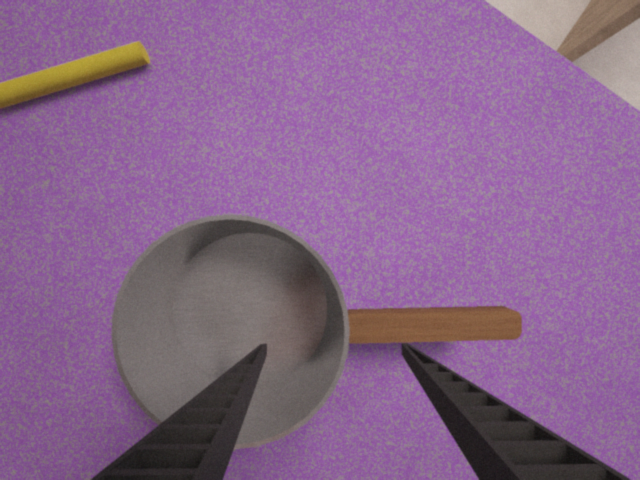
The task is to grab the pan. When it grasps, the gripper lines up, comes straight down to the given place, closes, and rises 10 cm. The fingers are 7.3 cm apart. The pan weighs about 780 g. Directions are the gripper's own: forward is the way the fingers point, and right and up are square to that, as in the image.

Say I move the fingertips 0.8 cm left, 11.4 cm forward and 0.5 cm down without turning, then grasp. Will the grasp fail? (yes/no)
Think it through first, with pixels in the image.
Open fingertips: [277, 306] and [357, 305]
Their height above the table: 0.8 cm
Way in: a finger hits the pan at [368, 320].
Answer: yes

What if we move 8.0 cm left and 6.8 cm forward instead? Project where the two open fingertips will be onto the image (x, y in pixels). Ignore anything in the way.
[176, 315] and [272, 314]

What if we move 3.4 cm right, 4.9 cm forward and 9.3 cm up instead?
[326, 189] and [430, 189]

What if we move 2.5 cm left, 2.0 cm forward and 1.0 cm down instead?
[231, 352] and [351, 351]

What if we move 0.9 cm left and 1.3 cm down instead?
[250, 372] and [385, 371]
